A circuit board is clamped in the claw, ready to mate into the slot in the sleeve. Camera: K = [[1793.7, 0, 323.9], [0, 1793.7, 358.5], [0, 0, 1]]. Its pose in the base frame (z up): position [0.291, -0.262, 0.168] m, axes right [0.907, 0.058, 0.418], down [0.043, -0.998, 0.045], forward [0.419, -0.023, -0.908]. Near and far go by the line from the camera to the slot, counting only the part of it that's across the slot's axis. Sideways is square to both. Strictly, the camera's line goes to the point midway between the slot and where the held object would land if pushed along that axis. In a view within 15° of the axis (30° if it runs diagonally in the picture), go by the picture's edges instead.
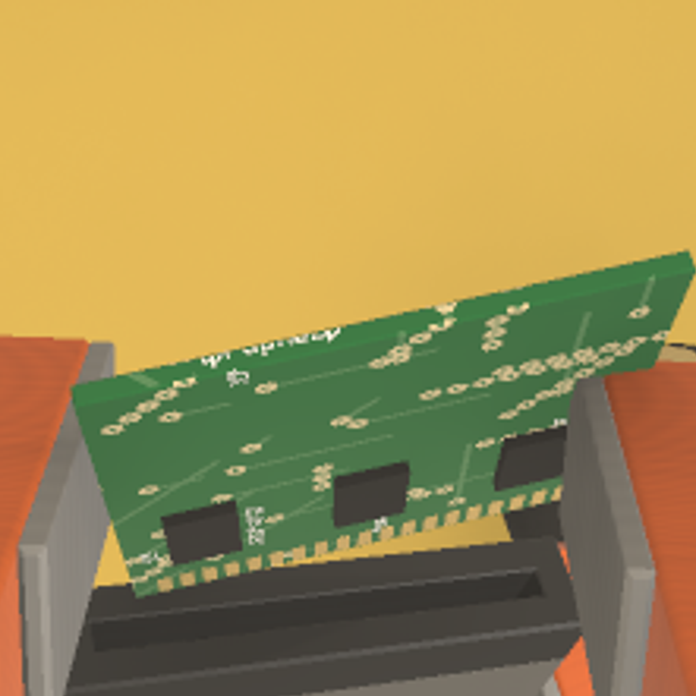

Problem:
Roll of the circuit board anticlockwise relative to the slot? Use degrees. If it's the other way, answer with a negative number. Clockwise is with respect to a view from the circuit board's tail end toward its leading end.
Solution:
0
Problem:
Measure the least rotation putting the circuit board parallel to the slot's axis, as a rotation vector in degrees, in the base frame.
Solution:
[-12, 13, -12]
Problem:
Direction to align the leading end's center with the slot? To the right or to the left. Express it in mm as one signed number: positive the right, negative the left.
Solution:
-0.2
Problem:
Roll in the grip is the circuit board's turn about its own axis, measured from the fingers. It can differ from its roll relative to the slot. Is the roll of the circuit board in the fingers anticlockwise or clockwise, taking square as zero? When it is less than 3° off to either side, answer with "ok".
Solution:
anticlockwise
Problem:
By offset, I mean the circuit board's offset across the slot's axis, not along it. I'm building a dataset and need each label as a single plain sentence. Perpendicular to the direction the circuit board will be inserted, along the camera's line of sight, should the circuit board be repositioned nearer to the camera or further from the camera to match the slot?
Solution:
It should be repositioned nearer to the camera.
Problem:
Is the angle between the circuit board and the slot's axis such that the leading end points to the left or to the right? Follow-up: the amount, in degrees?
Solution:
7° right
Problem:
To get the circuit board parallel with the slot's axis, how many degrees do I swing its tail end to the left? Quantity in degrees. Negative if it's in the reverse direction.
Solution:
-7
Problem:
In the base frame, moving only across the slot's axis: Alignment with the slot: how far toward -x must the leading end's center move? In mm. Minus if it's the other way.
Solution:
2.8
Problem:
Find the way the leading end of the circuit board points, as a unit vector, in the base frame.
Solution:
[0.40, -0.42, -0.82]
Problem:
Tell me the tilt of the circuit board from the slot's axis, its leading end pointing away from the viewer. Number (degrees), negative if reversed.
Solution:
20
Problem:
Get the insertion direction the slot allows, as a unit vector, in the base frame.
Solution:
[0.10, -0.64, -0.77]
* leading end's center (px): (368, 535)
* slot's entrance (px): (327, 607)
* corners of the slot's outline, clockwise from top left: (89, 621), (535, 569), (545, 594), (95, 650)
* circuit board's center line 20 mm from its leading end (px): (375, 458)
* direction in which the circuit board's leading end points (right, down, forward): [-0.01, 0.40, 0.92]
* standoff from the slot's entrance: 6.8 mm
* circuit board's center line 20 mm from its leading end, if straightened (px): (437, 405)
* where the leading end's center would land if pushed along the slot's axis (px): (348, 574)
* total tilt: 21°
